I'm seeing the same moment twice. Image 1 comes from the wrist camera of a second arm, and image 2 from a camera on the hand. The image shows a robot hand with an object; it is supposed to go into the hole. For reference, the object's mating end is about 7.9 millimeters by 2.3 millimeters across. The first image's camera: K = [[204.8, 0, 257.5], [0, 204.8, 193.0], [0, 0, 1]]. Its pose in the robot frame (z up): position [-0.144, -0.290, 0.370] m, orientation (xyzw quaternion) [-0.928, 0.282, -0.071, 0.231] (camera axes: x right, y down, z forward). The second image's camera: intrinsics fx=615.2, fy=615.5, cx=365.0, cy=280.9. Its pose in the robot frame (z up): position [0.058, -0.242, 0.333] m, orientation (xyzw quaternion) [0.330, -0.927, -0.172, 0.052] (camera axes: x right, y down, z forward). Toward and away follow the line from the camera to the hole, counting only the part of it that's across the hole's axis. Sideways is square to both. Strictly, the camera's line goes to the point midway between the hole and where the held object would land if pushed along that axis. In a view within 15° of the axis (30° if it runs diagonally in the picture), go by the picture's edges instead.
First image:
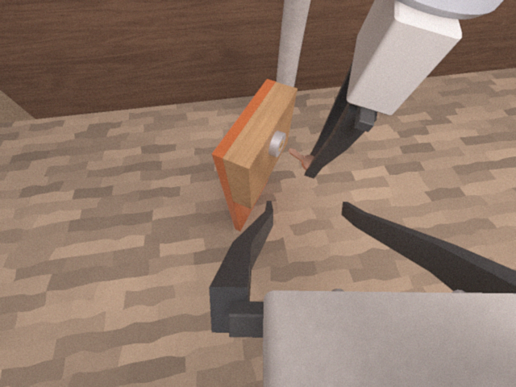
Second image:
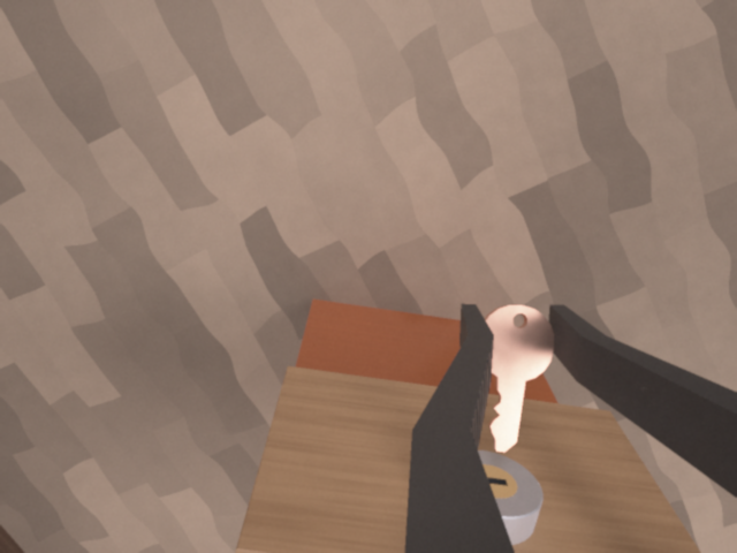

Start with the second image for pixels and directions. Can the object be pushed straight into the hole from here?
Not yet. Tilt the object's tail end 6 degrees to the right and 21 degrees nearer to the camera, pivoting on its tip. Shift the object 0.7 mm nearer to the camera. Then guide it straight in.

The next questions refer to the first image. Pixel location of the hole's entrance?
[281, 145]

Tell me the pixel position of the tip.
[289, 148]

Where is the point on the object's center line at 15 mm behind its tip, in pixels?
[299, 156]

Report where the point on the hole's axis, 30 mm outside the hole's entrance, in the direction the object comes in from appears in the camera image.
[306, 154]

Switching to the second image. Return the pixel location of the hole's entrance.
[492, 480]

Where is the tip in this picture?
[499, 450]

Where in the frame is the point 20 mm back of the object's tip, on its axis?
[510, 376]

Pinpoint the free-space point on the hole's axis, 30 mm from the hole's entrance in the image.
[517, 386]

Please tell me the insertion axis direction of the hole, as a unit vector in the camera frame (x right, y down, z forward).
[-0.15, 0.92, 0.35]

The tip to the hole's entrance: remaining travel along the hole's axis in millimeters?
9.6 mm

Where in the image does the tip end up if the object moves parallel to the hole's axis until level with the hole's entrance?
[491, 479]

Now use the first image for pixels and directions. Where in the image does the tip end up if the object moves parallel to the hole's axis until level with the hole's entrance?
[281, 146]
